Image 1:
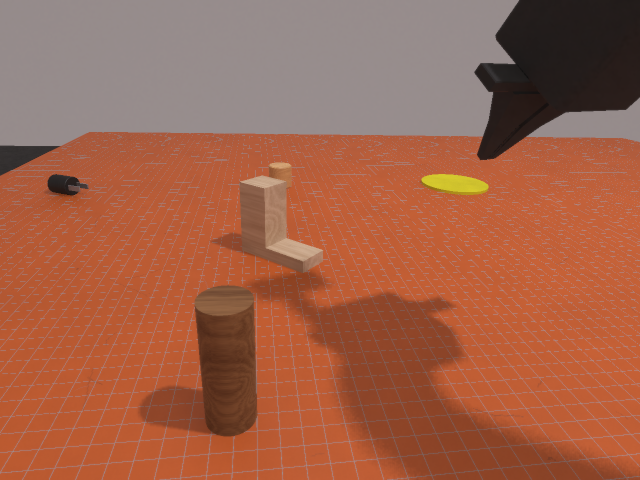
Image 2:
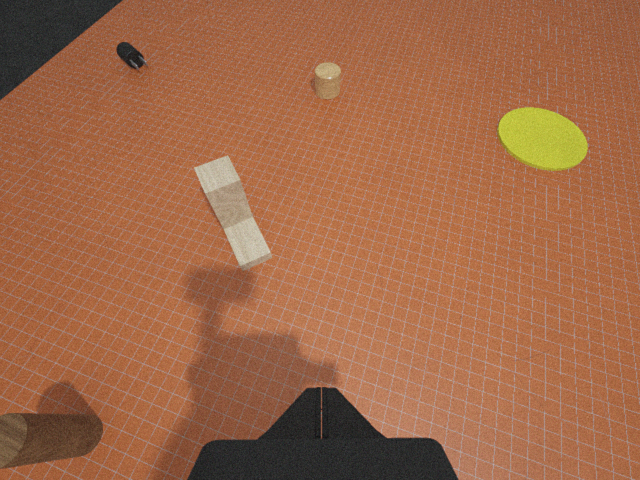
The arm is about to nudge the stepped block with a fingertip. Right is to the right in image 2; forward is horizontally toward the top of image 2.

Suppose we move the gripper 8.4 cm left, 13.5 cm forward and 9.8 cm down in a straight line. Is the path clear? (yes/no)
yes
